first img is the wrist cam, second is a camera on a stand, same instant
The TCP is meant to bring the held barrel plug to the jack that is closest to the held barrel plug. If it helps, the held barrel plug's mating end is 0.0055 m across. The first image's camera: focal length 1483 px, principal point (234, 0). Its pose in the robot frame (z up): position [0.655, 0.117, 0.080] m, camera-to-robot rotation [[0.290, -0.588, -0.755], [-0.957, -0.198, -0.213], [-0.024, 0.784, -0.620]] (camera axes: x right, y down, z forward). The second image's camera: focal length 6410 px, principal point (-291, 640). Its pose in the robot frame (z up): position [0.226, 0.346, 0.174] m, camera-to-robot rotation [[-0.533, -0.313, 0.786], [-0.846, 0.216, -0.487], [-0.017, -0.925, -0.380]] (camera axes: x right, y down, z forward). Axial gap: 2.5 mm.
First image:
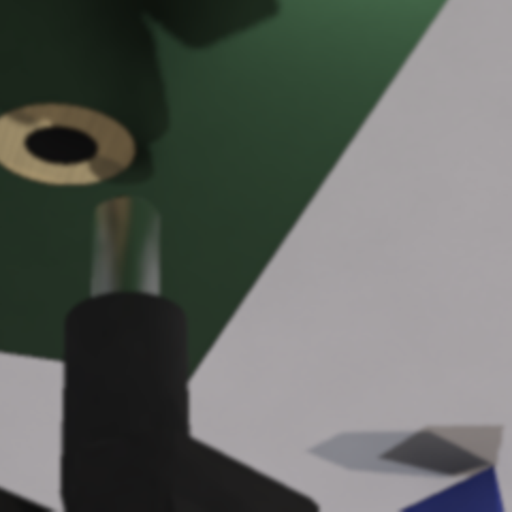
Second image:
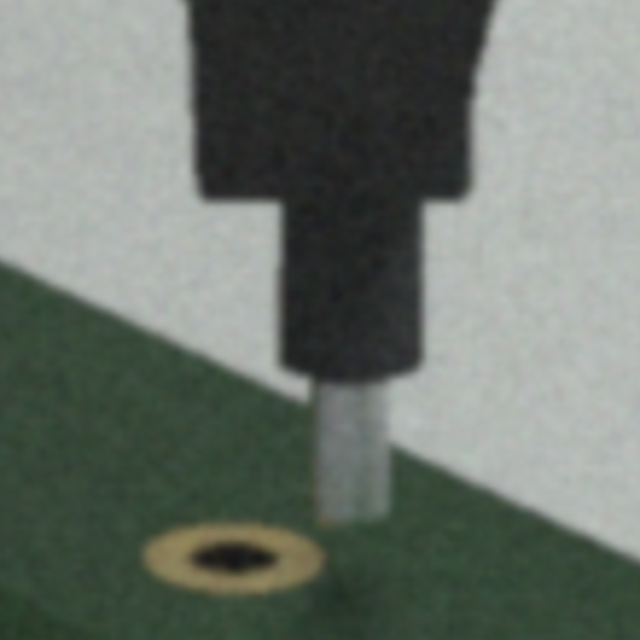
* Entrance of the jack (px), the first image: (61, 145)
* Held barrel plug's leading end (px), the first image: (125, 208)
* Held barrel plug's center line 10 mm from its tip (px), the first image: (125, 311)
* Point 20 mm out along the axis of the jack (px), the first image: (35, 372)
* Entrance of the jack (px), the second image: (233, 558)
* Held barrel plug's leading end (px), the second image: (348, 522)
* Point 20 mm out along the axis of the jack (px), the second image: (237, 279)
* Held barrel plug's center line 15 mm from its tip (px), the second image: (350, 306)
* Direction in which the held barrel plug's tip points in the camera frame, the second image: [0.02, 0.96, 0.29]
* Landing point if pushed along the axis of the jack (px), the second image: (347, 556)
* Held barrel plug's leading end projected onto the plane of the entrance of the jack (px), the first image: (127, 183)

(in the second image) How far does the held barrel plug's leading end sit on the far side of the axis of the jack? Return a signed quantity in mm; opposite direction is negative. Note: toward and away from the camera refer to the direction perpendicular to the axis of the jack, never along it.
0.9

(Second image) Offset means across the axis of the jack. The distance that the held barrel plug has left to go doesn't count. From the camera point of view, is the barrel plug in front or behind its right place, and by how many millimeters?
Behind, 0.9 mm

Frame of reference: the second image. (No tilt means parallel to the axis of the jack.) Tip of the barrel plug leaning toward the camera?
Yes

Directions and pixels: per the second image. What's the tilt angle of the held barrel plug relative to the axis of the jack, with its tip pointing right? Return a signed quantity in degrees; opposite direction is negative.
1
